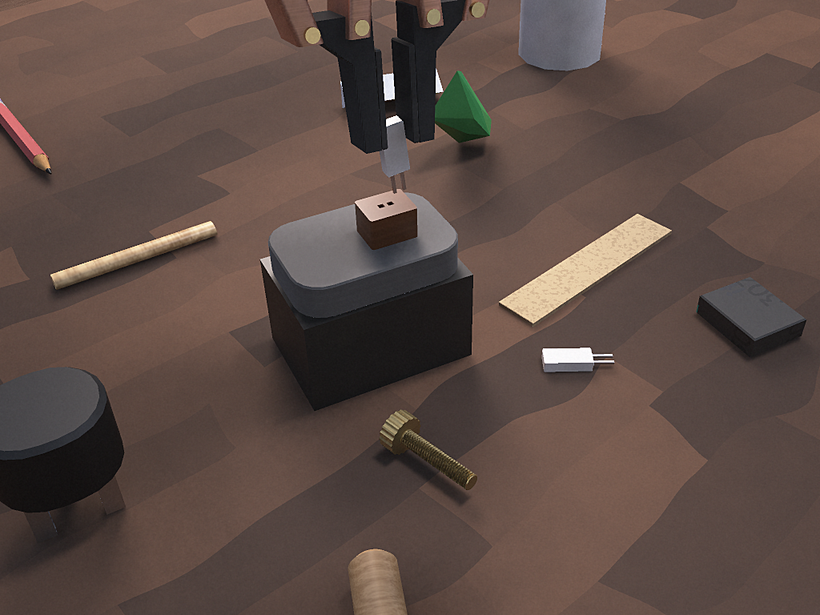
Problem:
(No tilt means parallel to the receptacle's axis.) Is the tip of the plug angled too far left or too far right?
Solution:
Too far right

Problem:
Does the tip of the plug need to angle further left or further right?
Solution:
Further left

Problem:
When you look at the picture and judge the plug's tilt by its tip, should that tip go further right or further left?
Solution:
The tip should go further left.

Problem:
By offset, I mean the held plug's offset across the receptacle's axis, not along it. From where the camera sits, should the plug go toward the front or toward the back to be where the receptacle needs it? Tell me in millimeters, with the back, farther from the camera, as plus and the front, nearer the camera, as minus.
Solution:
+8.5 mm

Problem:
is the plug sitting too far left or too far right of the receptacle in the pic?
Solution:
too far right

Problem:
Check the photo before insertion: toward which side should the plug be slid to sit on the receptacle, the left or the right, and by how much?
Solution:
The left, 4.9 mm

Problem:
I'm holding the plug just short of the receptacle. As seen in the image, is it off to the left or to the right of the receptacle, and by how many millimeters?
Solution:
To the right, 4.9 mm

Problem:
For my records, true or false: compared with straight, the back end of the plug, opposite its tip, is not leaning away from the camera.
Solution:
True

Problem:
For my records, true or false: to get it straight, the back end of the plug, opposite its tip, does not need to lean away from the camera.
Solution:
False

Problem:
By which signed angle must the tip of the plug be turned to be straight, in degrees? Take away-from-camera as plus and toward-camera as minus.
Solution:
-3°
